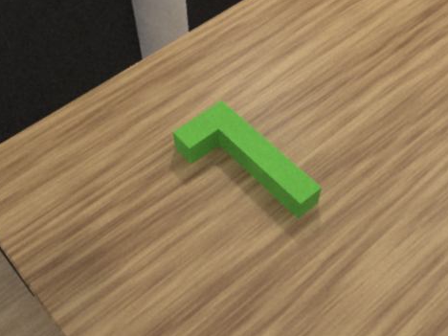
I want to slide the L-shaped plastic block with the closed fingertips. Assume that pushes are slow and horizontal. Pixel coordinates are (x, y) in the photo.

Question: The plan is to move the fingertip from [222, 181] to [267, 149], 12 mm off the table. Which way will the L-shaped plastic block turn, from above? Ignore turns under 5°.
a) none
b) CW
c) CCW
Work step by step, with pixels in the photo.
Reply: In the photo, it goes mostly right.
The center of mass is at [245, 152].
The push's line passes below the center of mass.
Pushing right, below the center of mass, turns it counterclockwise.
Answer: c
